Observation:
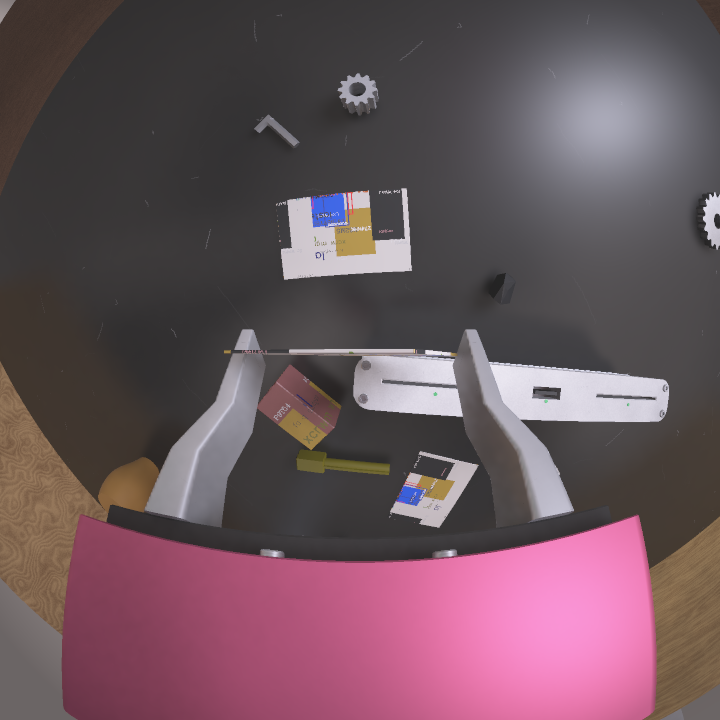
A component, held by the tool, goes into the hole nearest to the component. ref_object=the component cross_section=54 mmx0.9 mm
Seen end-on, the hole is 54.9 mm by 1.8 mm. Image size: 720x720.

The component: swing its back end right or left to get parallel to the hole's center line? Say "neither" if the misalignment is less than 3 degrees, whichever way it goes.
Right
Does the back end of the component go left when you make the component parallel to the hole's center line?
No
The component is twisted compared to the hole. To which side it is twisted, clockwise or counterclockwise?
Counterclockwise
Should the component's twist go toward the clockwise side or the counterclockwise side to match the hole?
clockwise
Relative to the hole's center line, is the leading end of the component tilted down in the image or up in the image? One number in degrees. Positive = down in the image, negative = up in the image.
1
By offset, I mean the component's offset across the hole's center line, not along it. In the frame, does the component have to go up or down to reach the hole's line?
It has to go down in the frame.
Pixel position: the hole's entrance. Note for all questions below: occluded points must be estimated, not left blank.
x=436, y=385
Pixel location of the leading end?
x=412, y=355
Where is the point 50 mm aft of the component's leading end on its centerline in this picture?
x=366, y=353
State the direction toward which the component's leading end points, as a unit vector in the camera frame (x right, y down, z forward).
[0.44, 0.00, 0.90]
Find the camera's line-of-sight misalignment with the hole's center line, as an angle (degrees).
10 degrees
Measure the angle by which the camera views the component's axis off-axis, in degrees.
17 degrees
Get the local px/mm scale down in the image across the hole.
2.0
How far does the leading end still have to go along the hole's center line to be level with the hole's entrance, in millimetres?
Can't tell exactly when looking along the axis: probably 9 to 27 mm. A side view would settle it.
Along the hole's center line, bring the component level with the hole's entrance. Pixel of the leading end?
x=410, y=355
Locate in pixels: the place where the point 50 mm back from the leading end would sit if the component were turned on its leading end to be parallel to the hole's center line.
x=423, y=357
